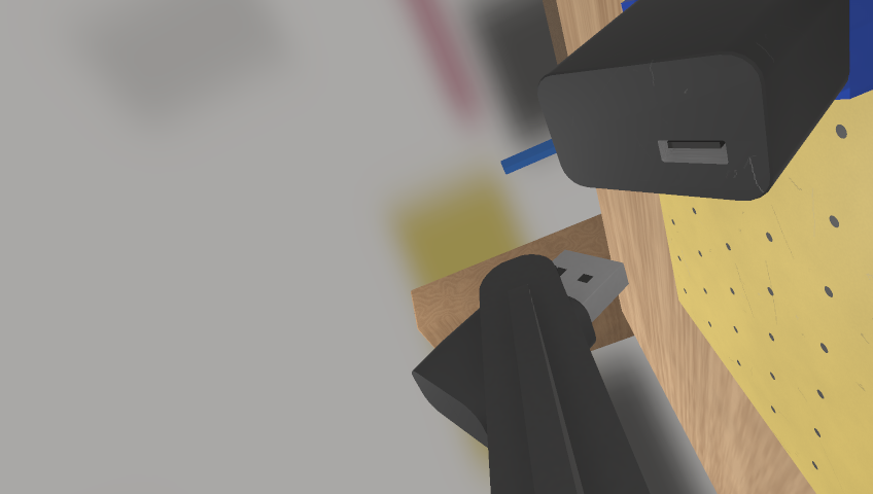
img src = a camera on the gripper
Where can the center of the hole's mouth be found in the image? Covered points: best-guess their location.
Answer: (691, 151)
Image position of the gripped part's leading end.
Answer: (596, 265)
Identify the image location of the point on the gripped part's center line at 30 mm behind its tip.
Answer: (473, 384)
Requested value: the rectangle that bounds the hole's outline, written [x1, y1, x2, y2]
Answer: [657, 140, 728, 164]
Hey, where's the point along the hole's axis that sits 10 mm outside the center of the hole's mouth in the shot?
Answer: (664, 182)
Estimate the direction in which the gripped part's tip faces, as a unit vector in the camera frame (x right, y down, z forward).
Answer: [0.72, -0.56, 0.40]
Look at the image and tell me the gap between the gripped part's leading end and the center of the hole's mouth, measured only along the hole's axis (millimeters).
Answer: 30 mm
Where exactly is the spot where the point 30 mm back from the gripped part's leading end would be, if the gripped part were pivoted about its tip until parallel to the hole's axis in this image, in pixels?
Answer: (482, 395)
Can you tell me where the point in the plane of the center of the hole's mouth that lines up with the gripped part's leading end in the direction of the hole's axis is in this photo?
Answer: (680, 169)
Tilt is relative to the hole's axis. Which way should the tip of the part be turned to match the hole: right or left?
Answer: Left
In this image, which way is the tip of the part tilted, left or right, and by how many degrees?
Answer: Right, 4 degrees
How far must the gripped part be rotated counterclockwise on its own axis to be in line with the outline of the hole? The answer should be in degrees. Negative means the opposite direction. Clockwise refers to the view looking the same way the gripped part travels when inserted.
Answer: -1
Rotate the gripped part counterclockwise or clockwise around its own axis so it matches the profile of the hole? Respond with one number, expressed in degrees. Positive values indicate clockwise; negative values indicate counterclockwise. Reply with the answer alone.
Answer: 1
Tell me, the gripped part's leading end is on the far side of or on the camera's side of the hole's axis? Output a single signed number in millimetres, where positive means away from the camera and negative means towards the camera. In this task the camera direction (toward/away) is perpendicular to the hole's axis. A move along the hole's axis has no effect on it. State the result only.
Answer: 5
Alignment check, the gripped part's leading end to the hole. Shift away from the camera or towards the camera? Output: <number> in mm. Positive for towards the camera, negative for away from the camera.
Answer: 5
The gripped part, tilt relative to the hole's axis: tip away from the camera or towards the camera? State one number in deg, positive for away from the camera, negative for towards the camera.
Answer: 1
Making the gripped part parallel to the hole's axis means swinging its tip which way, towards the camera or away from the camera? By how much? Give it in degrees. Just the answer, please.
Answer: towards, 1°
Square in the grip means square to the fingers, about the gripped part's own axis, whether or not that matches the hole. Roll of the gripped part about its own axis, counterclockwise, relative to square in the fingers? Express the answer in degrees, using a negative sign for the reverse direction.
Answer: 0
